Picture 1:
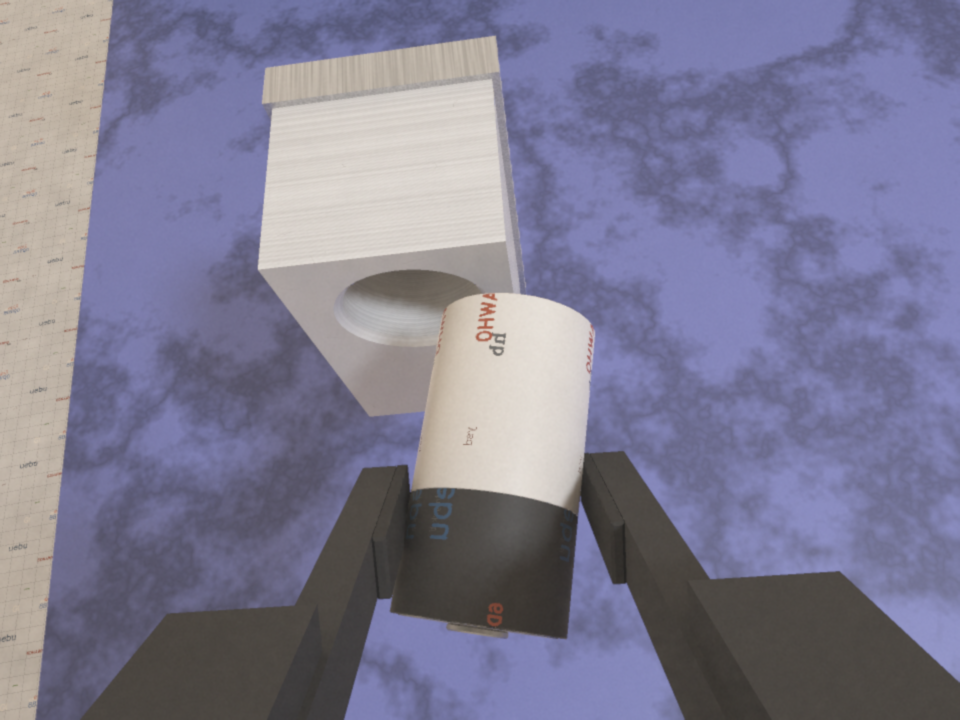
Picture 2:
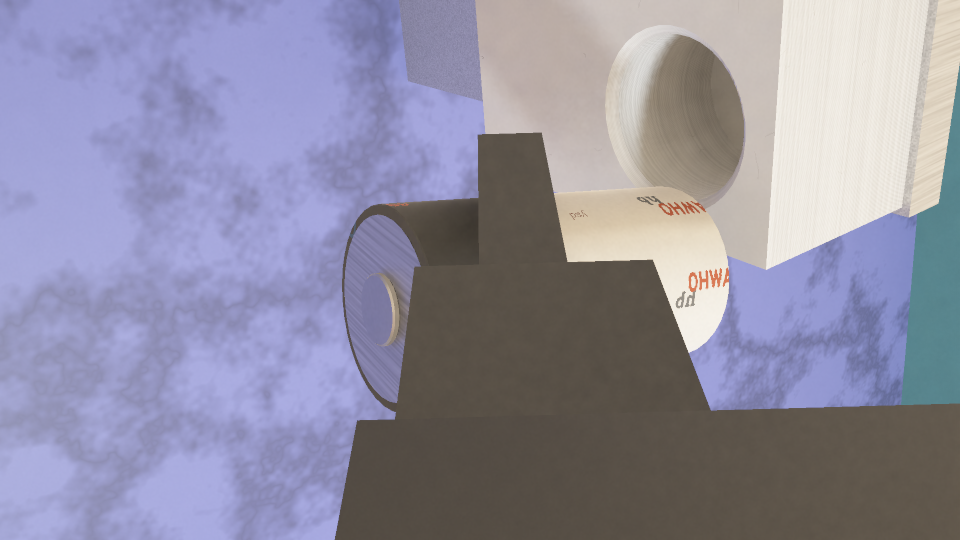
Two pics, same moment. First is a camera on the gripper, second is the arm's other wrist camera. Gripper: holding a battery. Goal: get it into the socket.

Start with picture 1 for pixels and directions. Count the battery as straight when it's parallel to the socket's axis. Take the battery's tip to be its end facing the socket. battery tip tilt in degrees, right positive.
11

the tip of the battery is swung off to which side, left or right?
right

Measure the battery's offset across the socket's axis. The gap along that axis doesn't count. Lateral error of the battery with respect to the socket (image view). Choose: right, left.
Right

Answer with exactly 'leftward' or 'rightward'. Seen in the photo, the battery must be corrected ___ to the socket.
leftward

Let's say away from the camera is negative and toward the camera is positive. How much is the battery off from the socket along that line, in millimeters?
+14.5 mm

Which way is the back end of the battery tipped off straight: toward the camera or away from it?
The back end is tipped away from the camera.
